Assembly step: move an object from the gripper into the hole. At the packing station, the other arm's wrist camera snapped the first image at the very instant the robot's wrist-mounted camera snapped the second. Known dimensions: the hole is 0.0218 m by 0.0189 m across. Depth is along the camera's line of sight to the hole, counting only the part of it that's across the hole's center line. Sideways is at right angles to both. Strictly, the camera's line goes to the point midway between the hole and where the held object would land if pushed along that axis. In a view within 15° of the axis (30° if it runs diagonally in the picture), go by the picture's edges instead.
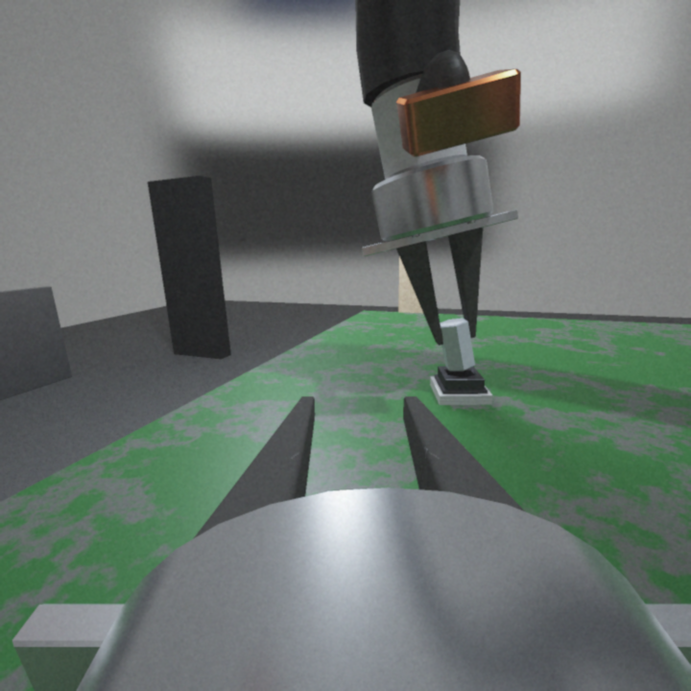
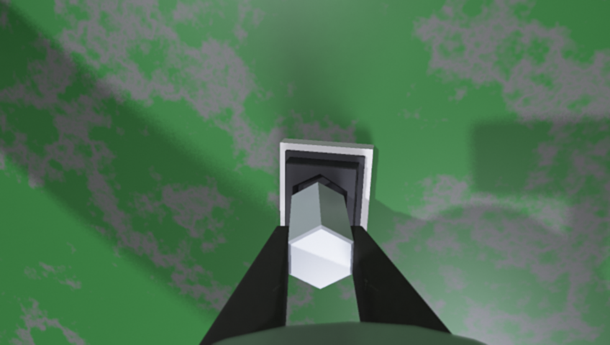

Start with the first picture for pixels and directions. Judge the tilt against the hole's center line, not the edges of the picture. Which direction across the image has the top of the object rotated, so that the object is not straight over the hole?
Left

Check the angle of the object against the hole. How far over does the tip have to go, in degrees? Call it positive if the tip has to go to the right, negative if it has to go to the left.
-12°

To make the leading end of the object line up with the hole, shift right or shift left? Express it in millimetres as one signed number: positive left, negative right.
-0.1

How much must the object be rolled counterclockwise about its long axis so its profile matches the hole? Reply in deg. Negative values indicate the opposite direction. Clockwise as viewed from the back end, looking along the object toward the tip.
-1

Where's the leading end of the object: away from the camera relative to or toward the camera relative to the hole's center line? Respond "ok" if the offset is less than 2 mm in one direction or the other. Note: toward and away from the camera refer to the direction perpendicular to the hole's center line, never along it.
ok

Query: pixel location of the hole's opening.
(460,372)

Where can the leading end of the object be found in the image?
(460,366)

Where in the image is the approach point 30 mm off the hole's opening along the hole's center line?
(462,332)

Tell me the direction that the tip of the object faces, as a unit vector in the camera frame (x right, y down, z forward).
[0.23, 0.94, 0.23]

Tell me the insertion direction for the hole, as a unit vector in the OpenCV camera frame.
[0.03, 0.96, 0.27]

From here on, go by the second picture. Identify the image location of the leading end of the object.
(317,208)

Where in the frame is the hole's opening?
(319,203)

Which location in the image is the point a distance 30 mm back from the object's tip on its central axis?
(320,252)

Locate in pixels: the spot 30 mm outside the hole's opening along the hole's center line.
(302,242)

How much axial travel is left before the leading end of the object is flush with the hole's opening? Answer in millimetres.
4.3 mm

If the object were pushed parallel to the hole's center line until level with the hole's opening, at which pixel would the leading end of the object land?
(319,203)

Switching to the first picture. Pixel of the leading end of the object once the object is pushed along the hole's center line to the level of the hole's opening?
(459,372)
